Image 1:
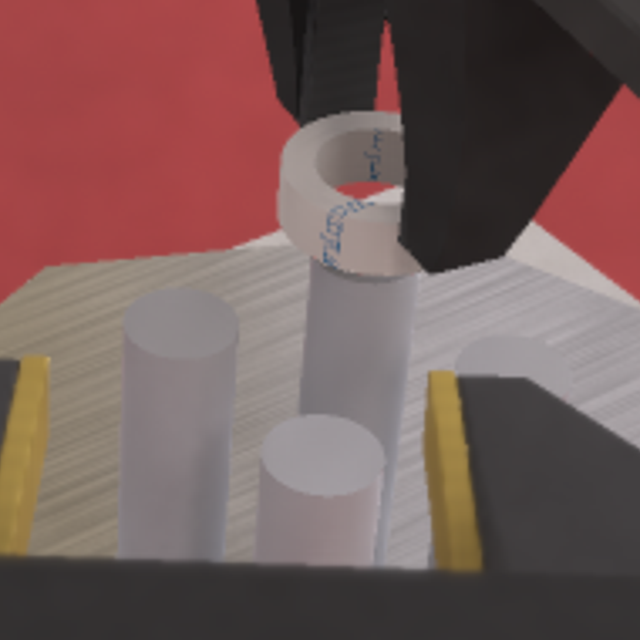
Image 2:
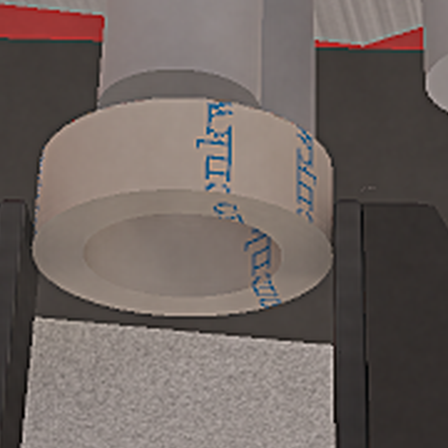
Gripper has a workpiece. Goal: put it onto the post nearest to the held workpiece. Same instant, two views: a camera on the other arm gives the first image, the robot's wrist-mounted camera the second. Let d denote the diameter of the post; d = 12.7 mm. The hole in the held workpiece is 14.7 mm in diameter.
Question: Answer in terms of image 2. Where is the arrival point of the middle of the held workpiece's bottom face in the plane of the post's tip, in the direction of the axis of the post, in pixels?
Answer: (189, 110)
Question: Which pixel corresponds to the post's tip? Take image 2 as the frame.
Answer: (179, 110)
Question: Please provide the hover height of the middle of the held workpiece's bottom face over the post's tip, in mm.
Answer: 5 mm
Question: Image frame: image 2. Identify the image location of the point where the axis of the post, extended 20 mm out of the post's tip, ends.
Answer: (166, 361)
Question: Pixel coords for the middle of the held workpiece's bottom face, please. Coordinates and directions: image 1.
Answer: (375, 218)
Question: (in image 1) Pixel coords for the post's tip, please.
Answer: (367, 250)
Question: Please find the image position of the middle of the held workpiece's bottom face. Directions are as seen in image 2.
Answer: (187, 167)
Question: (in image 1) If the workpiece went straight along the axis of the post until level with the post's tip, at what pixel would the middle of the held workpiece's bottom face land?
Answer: (371, 254)
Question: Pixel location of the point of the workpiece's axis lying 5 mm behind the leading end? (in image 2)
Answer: (184, 228)
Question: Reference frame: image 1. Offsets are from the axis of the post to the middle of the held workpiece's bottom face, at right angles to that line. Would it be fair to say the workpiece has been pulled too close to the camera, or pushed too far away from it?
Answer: pulled
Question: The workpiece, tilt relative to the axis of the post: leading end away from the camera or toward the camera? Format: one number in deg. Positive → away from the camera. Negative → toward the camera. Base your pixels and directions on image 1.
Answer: 0
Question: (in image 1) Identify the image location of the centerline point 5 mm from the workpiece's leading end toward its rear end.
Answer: (378, 182)
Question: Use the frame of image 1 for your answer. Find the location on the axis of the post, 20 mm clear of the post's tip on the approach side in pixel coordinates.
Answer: (383, 102)
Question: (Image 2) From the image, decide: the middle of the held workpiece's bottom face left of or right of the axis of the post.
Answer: right
